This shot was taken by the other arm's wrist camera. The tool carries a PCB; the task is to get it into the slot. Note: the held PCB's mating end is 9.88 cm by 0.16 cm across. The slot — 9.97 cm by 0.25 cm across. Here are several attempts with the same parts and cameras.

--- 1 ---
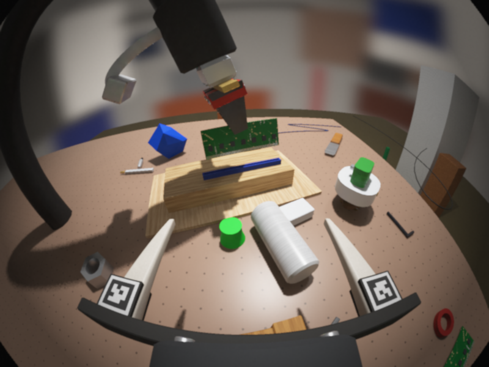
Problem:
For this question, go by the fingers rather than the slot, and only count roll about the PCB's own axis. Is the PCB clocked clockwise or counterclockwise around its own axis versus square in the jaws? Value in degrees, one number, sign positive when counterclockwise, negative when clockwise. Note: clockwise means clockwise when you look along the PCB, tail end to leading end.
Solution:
-1
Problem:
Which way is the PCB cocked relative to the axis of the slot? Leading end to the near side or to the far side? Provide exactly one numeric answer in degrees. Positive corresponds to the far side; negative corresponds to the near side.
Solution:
-9
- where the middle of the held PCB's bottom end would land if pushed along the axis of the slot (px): [244, 160]
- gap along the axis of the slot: 13 mm

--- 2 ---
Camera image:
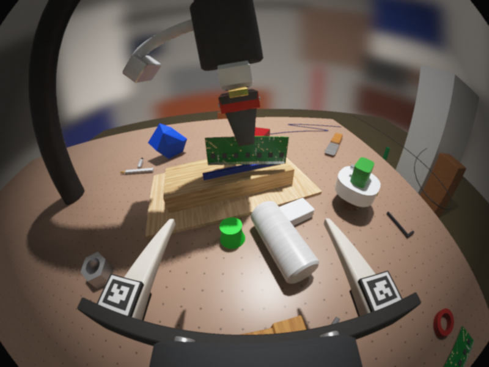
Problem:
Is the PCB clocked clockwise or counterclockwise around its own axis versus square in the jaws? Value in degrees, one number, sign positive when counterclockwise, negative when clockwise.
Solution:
-1
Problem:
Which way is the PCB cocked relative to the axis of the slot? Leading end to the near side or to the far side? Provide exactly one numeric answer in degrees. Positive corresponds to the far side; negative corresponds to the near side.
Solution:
0
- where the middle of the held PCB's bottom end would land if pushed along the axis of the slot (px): [247, 165]
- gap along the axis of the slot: 2 mm

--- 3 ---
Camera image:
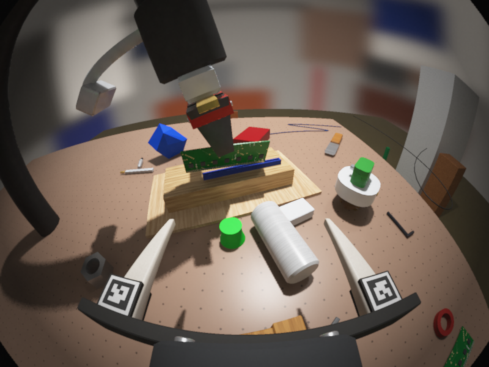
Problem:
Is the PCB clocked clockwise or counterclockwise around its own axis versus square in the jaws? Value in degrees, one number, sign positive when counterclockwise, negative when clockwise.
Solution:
-1
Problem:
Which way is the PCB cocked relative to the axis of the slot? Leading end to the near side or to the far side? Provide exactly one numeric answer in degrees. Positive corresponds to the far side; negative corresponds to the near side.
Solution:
21
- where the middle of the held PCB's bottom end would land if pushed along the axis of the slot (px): [226, 169]
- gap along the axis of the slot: 4 mm

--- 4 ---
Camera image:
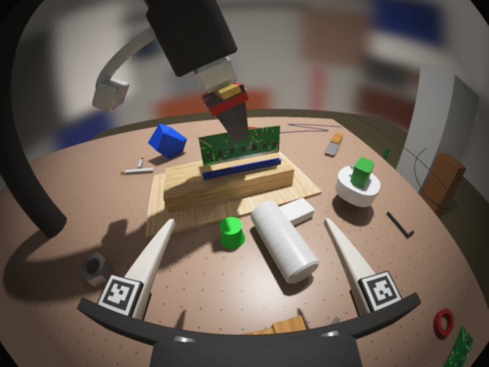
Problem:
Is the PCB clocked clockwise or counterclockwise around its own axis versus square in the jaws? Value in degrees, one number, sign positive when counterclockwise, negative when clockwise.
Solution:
0
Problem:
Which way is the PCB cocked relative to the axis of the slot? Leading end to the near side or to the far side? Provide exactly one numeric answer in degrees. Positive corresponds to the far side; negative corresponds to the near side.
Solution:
0
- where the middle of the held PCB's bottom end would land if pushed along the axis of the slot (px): [243, 165]
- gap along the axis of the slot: 10 mm

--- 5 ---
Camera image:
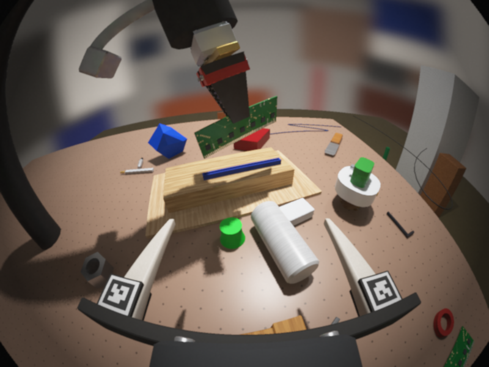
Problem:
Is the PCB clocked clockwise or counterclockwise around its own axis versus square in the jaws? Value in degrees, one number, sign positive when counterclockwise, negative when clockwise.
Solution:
12
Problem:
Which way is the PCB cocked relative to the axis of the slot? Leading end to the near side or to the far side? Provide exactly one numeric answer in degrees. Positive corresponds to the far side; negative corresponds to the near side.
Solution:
21
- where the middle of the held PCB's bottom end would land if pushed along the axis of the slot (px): [243, 167]
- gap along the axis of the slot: 40 mm

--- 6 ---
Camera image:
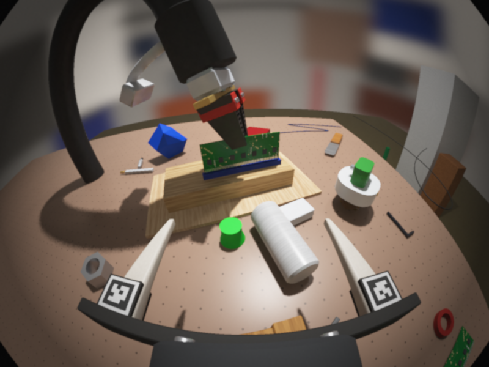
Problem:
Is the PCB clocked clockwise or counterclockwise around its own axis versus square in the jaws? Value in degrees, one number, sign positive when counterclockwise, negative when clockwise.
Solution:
26
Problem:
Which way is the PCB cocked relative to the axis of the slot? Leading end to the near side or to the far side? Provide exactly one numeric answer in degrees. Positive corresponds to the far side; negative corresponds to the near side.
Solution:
0
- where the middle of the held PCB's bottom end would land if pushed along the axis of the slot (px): [243, 165]
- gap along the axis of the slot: 1 mm

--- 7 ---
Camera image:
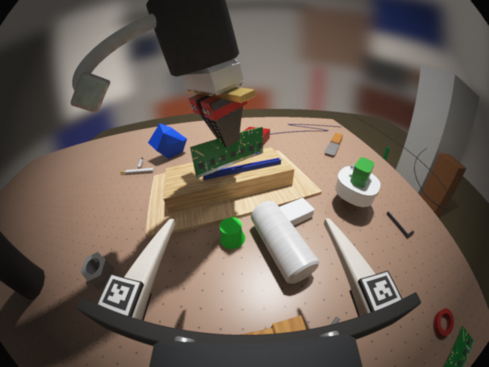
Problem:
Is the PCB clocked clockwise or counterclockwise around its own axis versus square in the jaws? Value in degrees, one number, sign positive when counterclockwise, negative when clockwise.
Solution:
0
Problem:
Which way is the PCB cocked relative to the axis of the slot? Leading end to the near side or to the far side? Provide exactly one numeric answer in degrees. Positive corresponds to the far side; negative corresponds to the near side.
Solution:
-4
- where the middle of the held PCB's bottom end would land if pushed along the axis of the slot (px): [233, 168]
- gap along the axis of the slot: 7 mm

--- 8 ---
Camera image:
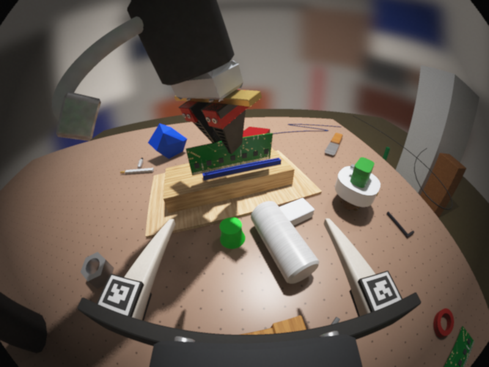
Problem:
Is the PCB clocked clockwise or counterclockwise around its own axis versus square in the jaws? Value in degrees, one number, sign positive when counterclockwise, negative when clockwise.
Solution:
-31
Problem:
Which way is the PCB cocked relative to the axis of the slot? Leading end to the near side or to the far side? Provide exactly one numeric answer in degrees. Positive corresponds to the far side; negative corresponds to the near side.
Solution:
8
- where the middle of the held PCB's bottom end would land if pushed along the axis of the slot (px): [232, 170]
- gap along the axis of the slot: 6 mm
